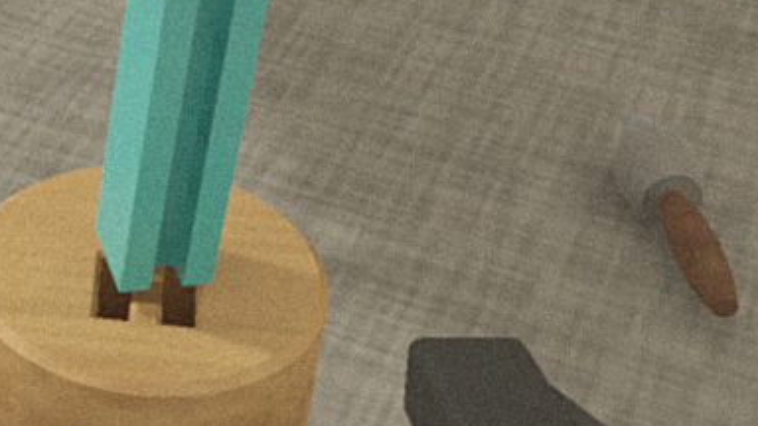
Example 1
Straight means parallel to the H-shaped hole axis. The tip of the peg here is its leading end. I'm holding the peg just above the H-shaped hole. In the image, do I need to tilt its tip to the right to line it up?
Yes

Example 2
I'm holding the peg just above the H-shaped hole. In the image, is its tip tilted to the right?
No

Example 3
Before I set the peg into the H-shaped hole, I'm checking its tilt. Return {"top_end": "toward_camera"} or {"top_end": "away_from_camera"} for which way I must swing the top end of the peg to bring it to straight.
{"top_end": "away_from_camera"}

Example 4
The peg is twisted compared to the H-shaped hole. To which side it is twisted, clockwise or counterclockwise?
Counterclockwise

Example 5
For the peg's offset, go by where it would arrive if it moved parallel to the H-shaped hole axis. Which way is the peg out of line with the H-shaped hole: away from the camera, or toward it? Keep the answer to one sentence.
It is out of line away from the camera.

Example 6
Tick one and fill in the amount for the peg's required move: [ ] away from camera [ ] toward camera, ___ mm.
Toward camera, 3 mm

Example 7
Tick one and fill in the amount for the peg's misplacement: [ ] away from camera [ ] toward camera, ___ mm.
Away from camera, 3 mm
